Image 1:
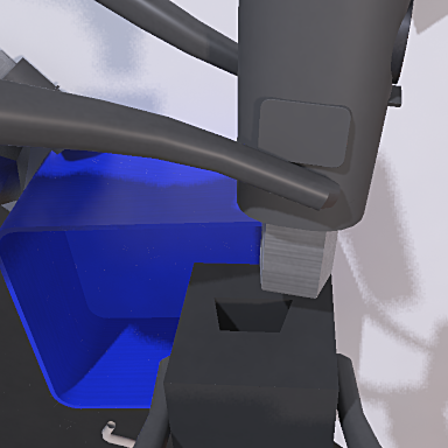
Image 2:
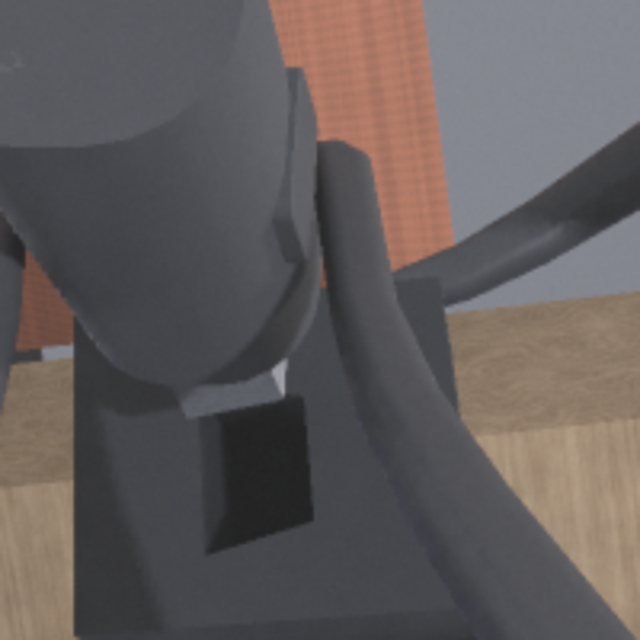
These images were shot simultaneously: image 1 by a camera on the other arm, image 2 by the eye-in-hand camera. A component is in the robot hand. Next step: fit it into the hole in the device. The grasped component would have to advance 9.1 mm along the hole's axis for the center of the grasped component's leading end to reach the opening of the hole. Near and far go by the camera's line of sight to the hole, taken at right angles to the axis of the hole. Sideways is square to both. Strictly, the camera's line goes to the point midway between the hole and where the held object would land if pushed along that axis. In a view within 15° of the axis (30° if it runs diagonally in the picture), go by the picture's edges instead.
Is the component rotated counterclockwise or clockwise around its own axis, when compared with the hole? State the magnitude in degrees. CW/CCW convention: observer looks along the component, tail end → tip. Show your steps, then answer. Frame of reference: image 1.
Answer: Across its tip, its midline runs from (257, 276) to (326, 287)
Matched to the hole, that would run from (257, 278) to (326, 284)
So it's rolled about 7° clockwise
Answer: Clockwise, 7°
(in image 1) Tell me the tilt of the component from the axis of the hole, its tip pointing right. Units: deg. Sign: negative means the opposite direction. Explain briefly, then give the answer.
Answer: Tip at (291, 281)
30 mm back along its center line: (309, 130)
If it were straight, that would be at (296, 131)
The difference has a component of 13.1 px right
At about 6.26 px/mm, that's 13.1 / 6.26 = 2.1 mm
Its tail end leans asin(2.1 / 30) = 4° that way, so its tip points left
Answer: -4
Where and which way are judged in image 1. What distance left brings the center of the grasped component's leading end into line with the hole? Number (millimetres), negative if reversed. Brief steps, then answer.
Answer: Tip at (291, 281), hole at (251, 314)
Gap along the axis ≈ 9.1 mm
Pushed straight in, it lands at (290, 318)
Its miss has a component of 39.4 px right
Scale that way ≈ 5.0 px/mm
Offset = 39.4 / 5.0 = 7.9 mm
Answer: 7.9
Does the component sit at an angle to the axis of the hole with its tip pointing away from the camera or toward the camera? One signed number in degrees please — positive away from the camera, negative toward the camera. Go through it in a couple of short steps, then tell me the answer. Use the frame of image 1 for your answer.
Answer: Tip at (291, 281)
30 mm back along its center line: (309, 130)
If it were straight, that would be at (296, 131)
The difference has a component of 1.1 px away from the camera
At about 2.5 px/mm, that's 1.1 / 2.5 = 0.4 mm
Its tail end leans asin(0.4 / 30) = 1° that way, so its tip points toward the camera
Answer: -1
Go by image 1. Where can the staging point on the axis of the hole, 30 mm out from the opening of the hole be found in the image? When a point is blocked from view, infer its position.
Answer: (248, 180)
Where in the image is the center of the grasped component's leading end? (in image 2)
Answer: (242, 347)
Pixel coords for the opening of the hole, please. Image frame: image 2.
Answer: (254, 462)
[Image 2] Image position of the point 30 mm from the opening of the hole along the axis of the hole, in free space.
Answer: (195, 353)
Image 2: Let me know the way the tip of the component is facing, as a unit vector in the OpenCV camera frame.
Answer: [0.23, 0.59, 0.77]
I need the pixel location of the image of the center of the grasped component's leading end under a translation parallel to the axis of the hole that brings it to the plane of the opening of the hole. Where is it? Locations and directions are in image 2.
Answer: (257, 379)
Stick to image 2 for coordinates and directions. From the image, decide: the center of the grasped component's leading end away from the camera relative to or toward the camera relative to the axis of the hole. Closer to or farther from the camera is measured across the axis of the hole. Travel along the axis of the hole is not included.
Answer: Away
